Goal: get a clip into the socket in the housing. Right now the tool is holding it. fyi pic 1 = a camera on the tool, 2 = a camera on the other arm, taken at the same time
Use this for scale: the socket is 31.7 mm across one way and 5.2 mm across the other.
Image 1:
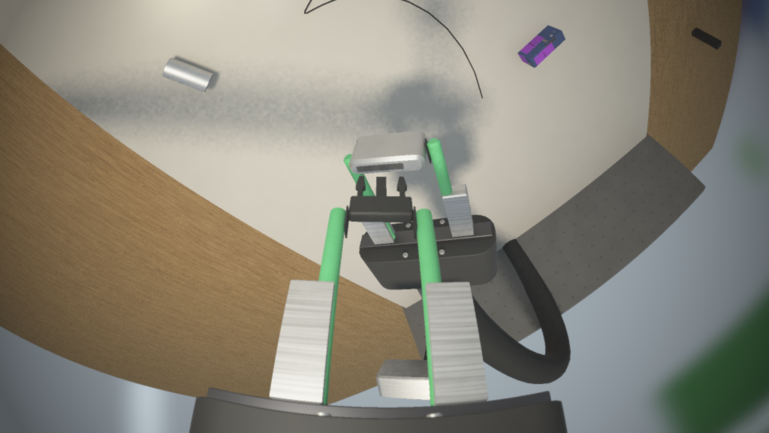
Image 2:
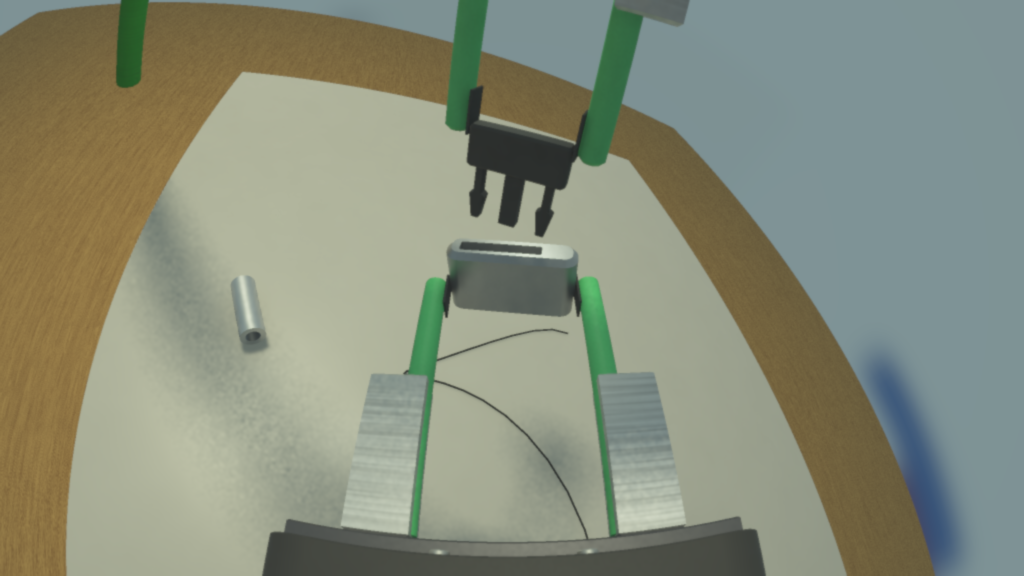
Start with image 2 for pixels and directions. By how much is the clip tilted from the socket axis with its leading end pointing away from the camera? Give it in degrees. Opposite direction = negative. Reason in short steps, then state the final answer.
If it were straight, the clip would be seen about 55° from end-on
It's seen about 59° from end-on
Its rear end leans 59 - 55 = 4° farther from the camera, so its leading end points closer to the camera
Answer: -4
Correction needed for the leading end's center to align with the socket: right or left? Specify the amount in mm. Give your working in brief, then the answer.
Leading end at (507, 223), socket at (500, 247)
Gap along the axis ≈ 11.4 mm
Pushed straight in, it lands at (507, 248)
Its miss has a component of 7.3 px right
Scale that way ≈ 2.63 px/mm
Offset = 7.3 / 2.63 = 2.8 mm
Answer: Left, 2.8 mm
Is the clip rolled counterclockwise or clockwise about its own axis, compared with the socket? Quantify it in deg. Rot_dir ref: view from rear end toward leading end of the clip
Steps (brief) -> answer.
Across its leading end, its midline runs from (472, 212) to (544, 234)
Matched to the socket, that would run from (469, 216) to (545, 230)
So it's rolled about 12° clockwise
Answer: Clockwise, 12 degrees
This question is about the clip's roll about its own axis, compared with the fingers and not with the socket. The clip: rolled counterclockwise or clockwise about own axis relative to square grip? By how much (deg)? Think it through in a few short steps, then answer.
Across its leading end, its midline runs from (472, 212) to (544, 234)
Square in the fingers, that would run from (472, 212) to (544, 234)
So it's rolled about 0°
Answer: 0 degrees
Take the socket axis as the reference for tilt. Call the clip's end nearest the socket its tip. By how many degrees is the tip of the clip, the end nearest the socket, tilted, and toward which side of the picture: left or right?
9° to the left
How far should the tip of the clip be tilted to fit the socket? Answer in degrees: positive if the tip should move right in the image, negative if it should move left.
+9°
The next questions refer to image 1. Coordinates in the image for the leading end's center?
(381, 179)
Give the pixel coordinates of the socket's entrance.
(379, 167)
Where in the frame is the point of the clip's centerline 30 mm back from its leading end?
(380, 212)
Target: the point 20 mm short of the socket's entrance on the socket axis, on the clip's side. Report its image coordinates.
(375, 189)
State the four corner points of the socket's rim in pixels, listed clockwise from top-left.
(355, 166), (402, 162), (404, 169), (357, 172)
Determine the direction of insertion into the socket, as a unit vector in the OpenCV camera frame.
[0.13, -0.77, 0.63]
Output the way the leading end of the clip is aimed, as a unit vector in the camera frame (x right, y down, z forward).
[0.00, -0.70, 0.71]
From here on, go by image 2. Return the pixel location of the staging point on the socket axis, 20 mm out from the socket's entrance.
(499, 203)
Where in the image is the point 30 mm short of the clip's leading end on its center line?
(520, 146)
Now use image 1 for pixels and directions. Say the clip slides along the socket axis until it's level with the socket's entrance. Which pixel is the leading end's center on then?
(383, 167)
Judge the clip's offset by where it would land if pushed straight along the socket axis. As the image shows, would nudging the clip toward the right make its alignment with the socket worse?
Yes
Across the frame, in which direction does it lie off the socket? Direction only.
right
